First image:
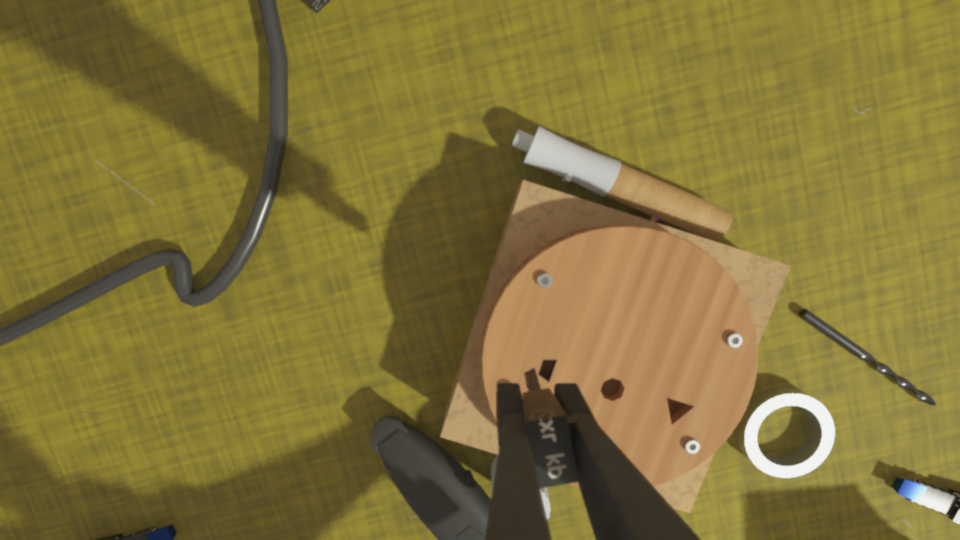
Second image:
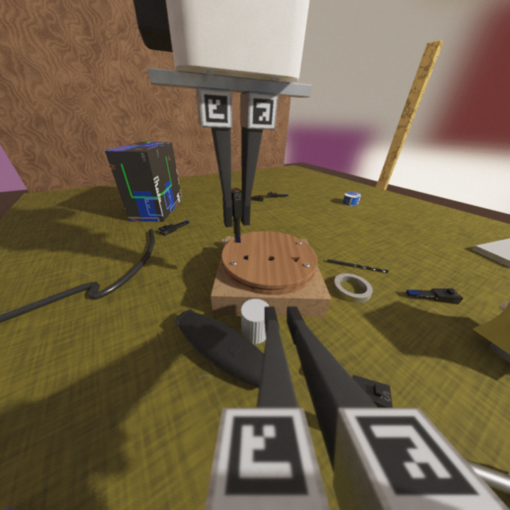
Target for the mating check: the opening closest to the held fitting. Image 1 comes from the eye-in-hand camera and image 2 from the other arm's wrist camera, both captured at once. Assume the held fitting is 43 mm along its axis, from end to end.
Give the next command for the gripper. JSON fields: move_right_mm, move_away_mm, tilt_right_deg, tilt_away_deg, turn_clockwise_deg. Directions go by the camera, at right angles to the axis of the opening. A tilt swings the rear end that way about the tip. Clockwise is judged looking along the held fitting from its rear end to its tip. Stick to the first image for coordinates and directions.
{"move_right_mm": 5.5, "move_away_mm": 4.6, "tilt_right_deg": 0, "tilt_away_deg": 3, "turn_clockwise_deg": 28}

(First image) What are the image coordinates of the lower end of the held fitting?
(530, 379)

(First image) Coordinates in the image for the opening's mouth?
(546, 369)

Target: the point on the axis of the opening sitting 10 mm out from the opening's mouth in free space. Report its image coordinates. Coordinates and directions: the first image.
(551, 380)

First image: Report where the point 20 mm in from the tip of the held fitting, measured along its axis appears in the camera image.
(538, 405)

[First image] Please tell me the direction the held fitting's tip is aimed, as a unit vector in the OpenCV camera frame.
[0.02, -0.08, 1.00]

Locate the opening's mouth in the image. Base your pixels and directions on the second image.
(245, 257)

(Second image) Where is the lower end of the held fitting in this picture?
(237, 241)

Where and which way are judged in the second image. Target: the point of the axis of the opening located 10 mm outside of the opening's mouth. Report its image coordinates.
(245, 247)

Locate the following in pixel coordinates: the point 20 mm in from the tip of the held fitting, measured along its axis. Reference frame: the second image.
(236, 219)

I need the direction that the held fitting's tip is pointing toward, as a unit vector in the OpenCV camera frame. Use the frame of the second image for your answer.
[-0.01, 0.85, 0.53]

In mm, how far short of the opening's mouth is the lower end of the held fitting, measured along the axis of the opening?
16 mm

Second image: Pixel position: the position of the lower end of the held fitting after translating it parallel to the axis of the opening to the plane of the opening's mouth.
(237, 256)

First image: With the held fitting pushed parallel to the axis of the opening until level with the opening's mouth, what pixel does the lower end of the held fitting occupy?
(525, 360)
